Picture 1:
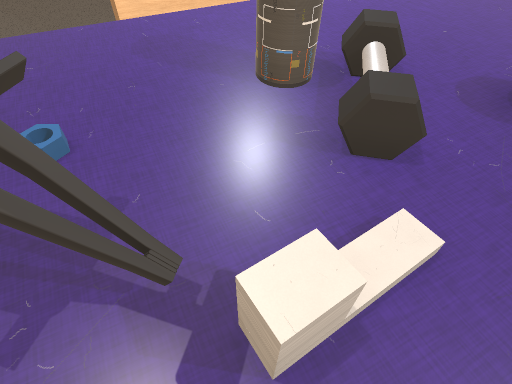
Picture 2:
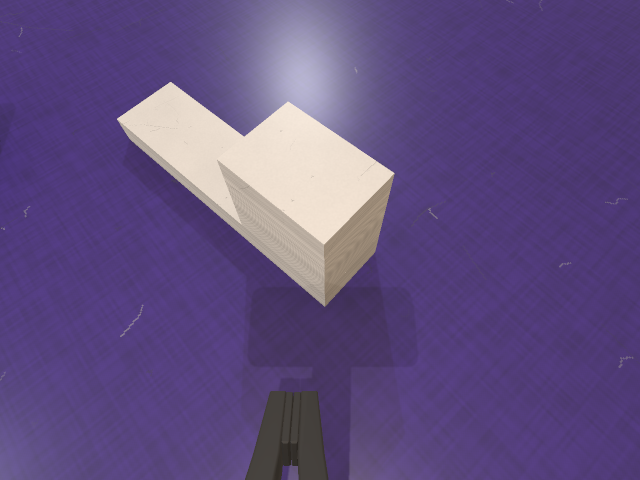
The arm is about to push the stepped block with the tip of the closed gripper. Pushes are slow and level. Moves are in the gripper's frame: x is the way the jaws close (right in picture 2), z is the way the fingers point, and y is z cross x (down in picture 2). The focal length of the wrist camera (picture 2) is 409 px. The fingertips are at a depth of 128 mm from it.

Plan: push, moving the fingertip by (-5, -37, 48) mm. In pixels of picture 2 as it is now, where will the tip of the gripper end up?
(284, 232)

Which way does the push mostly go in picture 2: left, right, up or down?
up

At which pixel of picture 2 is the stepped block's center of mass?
(270, 191)

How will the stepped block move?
It slides, and turns counterclockwise by about 10° (seen from above).
